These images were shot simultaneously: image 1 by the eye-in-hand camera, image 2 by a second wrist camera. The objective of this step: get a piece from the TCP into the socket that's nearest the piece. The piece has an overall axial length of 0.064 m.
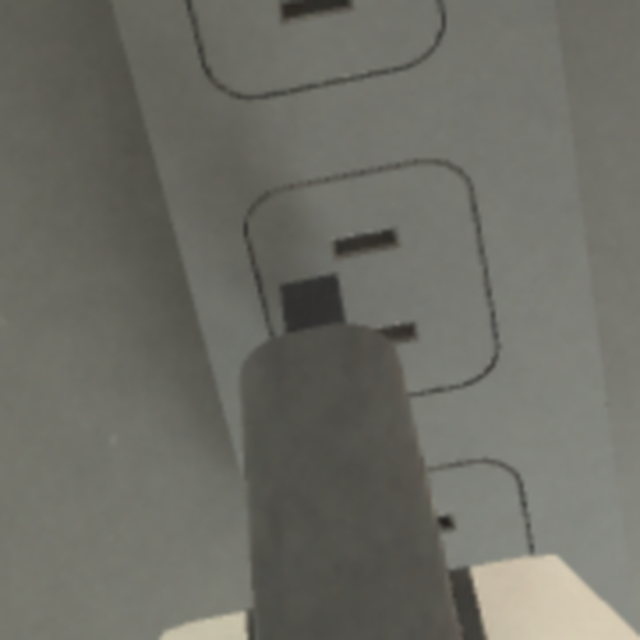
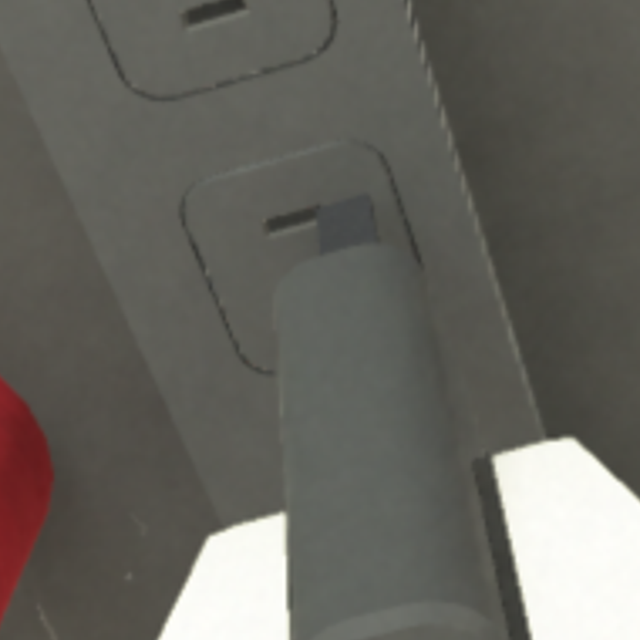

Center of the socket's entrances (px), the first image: x=374, y=291
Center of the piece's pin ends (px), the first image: x=321, y=328
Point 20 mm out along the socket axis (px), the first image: x=399, y=409
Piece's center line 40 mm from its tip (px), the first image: x=362, y=608
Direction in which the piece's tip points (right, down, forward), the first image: [-0.02, -0.46, 0.89]
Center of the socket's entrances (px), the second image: x=310, y=263
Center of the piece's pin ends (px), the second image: x=360, y=246
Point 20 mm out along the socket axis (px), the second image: x=321, y=380
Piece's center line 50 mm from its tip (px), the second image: x=413, y=604
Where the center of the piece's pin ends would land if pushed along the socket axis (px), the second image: x=358, y=235
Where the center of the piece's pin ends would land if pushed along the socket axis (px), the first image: x=319, y=317
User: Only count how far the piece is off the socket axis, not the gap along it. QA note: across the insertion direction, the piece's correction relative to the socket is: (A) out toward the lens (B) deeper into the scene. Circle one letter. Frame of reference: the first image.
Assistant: A
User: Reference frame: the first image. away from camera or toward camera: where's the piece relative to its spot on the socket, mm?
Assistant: away from camera, 2.2 mm
